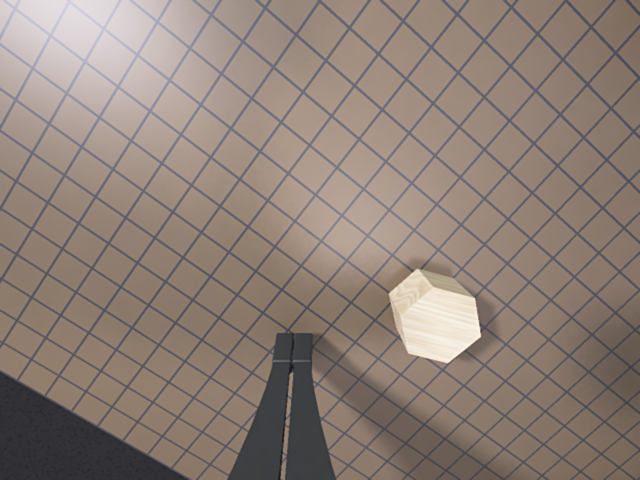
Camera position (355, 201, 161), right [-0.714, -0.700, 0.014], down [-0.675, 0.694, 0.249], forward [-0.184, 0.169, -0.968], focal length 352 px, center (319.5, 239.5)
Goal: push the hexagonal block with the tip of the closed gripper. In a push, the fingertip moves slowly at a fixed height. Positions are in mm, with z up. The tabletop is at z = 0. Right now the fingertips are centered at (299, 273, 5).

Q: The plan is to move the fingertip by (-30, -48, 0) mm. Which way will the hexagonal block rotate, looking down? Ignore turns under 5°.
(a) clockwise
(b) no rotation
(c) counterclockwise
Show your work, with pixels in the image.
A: The push goes from (294, 338) to (406, 313).
In the image, it goes mostly right.
The center of mass is at (431, 313). Projected to the push's height, it's at (427, 307).
The push's line passes through the center of mass.
Pushing right, through the center of mass, slides it with almost no turn.
Answer: b
